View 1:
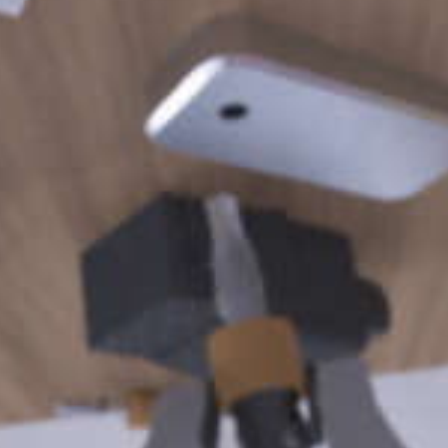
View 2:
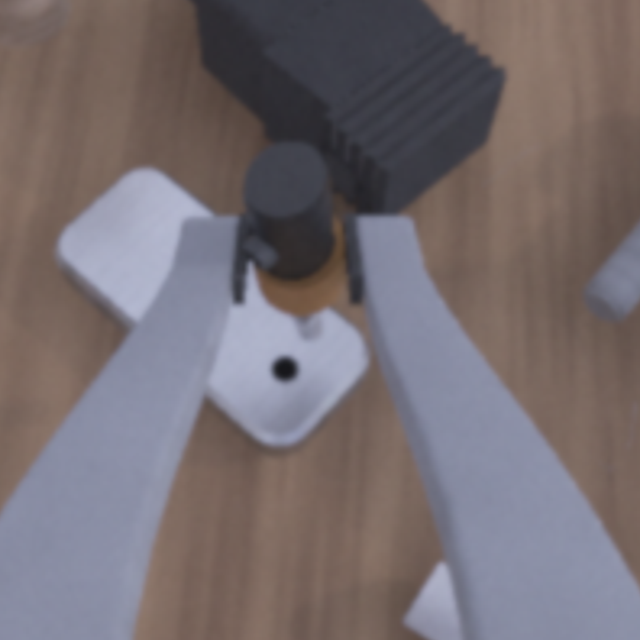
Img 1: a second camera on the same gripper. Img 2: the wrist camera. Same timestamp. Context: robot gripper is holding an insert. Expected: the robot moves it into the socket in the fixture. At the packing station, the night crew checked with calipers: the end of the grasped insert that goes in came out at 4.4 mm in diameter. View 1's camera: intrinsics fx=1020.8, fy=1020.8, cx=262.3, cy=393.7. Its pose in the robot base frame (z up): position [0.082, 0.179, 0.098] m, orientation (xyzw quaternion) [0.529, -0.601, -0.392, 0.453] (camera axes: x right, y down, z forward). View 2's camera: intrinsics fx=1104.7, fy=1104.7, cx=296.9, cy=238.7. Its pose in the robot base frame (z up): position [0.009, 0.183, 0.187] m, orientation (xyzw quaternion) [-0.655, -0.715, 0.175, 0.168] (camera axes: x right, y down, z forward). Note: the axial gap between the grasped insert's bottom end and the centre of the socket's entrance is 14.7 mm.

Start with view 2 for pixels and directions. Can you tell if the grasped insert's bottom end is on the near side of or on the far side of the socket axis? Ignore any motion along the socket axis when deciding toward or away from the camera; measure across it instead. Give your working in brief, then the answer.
View 2: tip at [310, 329], socket at [285, 369]
View 1: tip at [220, 202], socket at [234, 111]
Let g be the gap along the axis, d the offset away from view 2's camera, and s the offset to the right in view 2
s ≈ 4.1 mm
In view 2 it looks 6.4 mm out along the axis: 0.36 g + 0.93 d - 0.03 s = 6.4
In view 1 it looks 13.2 mm out along the axis: 0.85 g + 0.53 d + 0.02 s = 13.2
Solving: g = 14.6 mm, d = 1.4 mm
Final answer: Far side

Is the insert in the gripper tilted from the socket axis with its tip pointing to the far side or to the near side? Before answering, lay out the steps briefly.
If it were straight, the insert would be seen about 23° from end-on
It's seen about 20° from end-on
Its tail end leans 23 - 20 = 3° to the near side, so its tip points to the far side
Final answer: Far side

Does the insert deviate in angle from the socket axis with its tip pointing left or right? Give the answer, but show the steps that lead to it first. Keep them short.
Tip at [310, 329]
50 mm back along its center line: [287, 190]
If it were straight, that would be at [319, 165]
The difference has a component of 31.5 px left
At about 8.26 px/mm, that's 31.5 / 8.26 = 3.8 mm
Its tail end leans asin(3.8 / 50) = 4° that way, so its tip points right
Final answer: Right
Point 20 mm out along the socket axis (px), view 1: [249, 225]
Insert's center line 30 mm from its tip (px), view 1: [258, 376]
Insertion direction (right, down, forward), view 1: [-0.13, -0.95, 0.28]
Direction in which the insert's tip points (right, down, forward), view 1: [-0.20, -0.91, 0.35]
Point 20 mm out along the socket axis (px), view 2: [285, 322]
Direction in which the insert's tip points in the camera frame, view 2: [0.07, 0.41, 0.91]
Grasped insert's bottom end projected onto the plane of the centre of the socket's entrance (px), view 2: [308, 363]
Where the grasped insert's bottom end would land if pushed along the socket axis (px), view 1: [209, 120]
